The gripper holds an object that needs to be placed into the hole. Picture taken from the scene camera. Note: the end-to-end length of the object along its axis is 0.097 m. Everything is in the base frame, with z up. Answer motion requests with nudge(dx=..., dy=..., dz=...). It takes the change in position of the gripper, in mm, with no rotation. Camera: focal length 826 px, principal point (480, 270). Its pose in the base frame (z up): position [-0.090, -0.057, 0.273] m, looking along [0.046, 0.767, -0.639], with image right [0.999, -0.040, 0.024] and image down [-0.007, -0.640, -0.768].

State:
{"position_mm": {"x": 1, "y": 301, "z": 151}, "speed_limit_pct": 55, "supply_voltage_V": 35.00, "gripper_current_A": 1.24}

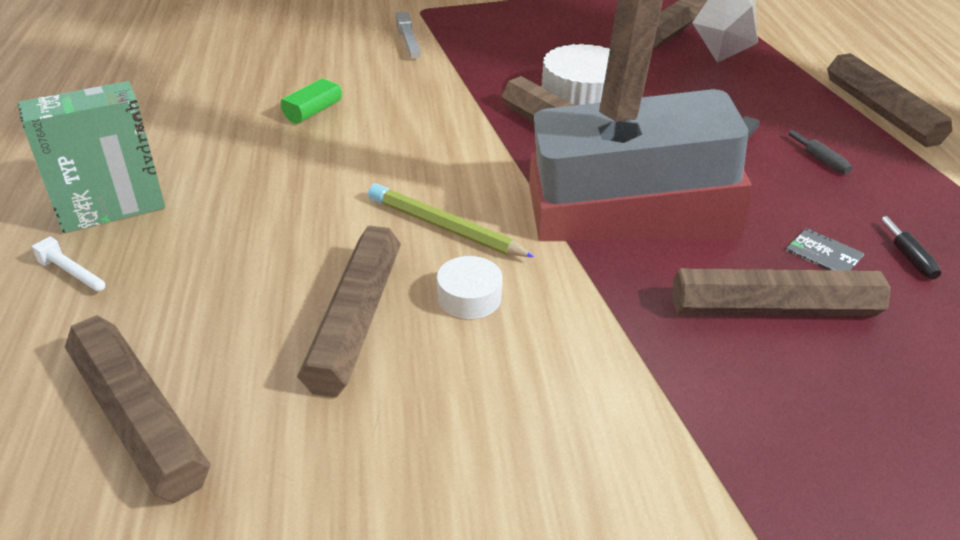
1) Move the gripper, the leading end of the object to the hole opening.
nudge(dx=1, dy=-2, dz=-10)
